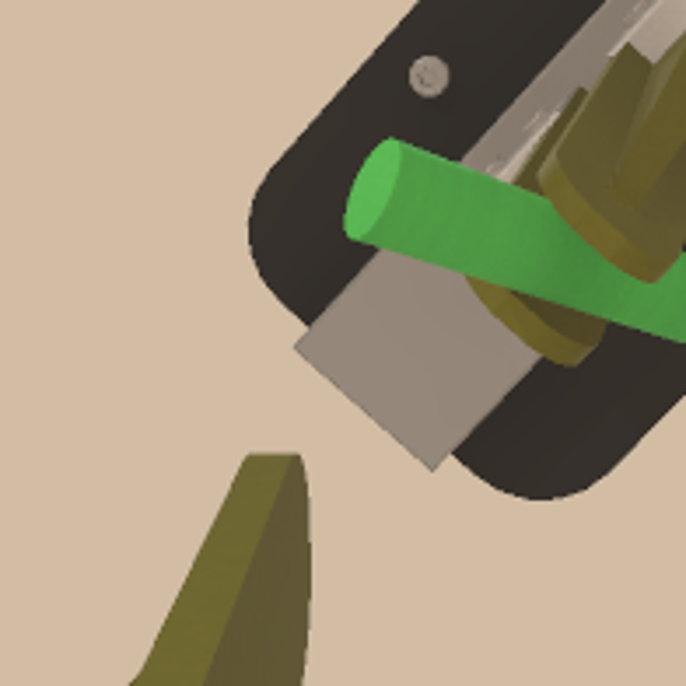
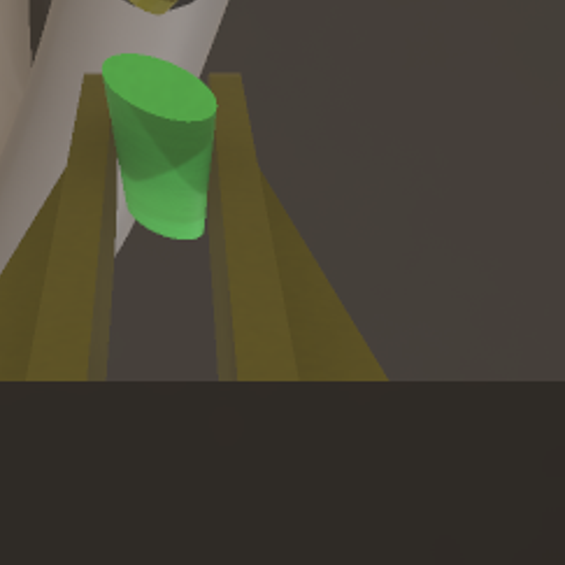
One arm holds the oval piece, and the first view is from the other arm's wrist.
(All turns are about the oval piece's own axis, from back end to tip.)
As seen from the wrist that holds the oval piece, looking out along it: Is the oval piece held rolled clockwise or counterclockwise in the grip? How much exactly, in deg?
Clockwise, 22.8 deg
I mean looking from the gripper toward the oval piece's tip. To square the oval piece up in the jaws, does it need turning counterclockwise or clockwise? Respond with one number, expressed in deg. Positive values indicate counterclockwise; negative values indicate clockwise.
22.8
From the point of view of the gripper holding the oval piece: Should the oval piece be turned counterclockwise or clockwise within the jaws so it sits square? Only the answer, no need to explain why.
Counterclockwise
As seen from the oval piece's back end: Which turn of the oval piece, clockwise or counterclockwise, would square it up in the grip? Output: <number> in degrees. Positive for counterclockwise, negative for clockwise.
22.8
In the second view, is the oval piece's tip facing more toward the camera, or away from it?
Away
